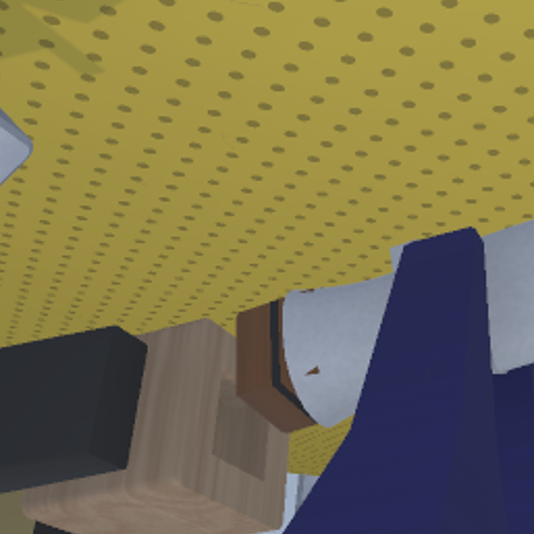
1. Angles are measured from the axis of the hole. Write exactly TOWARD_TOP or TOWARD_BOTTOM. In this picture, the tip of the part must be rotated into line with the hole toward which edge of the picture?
TOWARD_TOP

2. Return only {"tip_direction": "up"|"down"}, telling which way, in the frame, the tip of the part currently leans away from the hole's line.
{"tip_direction": "down"}

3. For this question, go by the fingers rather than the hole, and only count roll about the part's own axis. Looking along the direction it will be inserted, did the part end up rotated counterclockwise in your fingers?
Yes

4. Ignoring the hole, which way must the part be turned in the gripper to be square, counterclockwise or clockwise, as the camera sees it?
It must be turned clockwise in the gripper.

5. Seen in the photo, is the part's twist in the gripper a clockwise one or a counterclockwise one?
It's a counterclockwise twist.

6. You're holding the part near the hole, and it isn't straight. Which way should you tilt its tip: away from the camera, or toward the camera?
away

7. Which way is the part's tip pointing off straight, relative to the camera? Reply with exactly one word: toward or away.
toward

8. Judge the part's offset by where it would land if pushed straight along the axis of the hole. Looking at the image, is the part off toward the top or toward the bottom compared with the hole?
It's off toward the top of the image.

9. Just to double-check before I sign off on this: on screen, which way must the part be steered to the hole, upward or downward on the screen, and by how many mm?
Downward, 5.7 mm

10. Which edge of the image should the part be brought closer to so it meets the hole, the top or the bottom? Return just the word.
bottom

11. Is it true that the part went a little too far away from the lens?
No

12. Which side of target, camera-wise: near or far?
Near.

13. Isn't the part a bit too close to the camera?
Yes
